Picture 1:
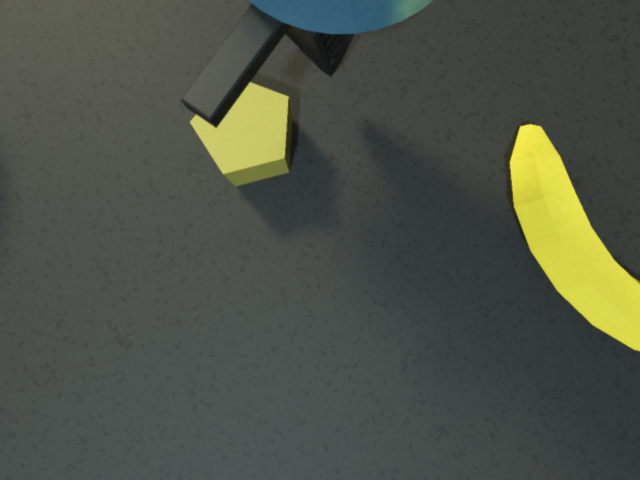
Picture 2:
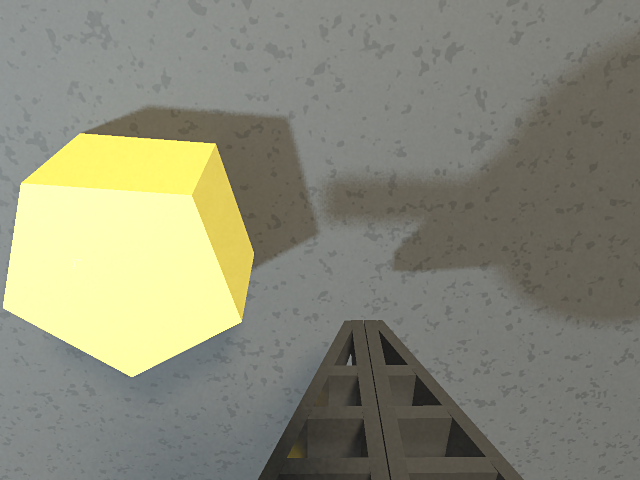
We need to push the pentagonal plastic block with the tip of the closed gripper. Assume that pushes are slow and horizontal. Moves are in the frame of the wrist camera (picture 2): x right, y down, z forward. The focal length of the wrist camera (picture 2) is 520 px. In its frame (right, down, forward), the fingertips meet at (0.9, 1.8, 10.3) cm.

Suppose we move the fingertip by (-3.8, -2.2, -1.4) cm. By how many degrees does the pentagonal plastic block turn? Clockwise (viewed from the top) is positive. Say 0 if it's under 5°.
-22
